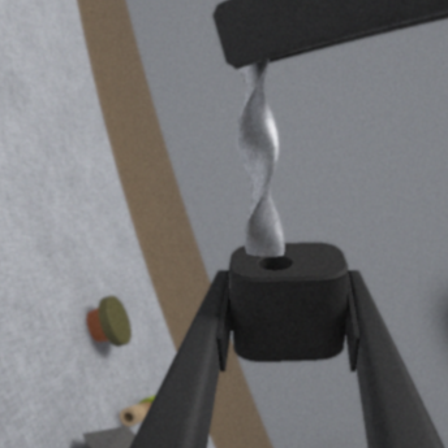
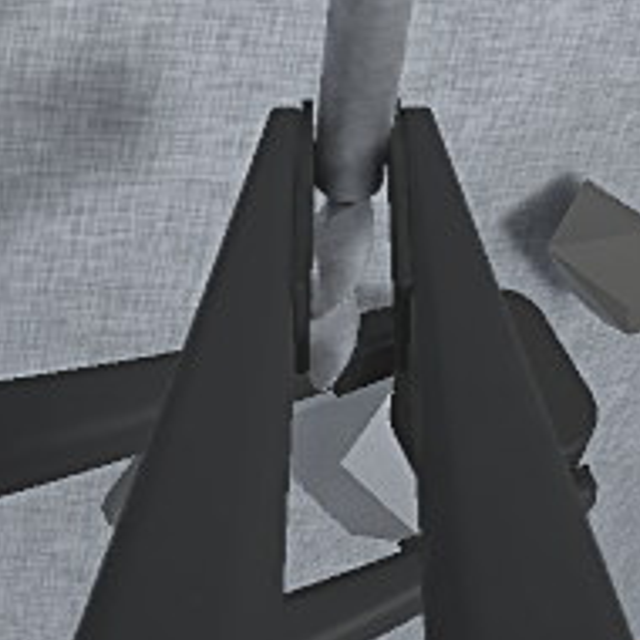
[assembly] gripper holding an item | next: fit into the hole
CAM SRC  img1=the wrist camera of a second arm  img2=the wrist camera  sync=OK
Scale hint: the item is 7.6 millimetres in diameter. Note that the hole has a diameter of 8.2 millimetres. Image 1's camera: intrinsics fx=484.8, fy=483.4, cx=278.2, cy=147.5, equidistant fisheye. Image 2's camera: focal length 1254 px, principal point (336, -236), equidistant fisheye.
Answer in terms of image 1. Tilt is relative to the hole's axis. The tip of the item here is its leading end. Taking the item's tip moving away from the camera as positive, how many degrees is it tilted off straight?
-4.7°

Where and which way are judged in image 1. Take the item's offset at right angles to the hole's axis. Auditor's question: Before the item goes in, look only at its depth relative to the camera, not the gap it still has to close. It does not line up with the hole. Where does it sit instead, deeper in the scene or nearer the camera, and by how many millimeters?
Nearer the camera, 21 mm

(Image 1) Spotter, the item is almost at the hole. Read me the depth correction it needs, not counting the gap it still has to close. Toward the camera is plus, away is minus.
-21 mm

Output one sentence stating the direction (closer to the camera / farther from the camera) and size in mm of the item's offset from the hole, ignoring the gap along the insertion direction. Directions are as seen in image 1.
The item is 21 mm closer to the camera.

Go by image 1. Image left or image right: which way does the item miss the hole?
Image left

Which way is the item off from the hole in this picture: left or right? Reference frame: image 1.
left

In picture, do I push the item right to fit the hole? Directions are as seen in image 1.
Yes

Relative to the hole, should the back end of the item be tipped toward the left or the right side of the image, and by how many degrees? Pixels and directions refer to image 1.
Toward the right side, 2.5 degrees
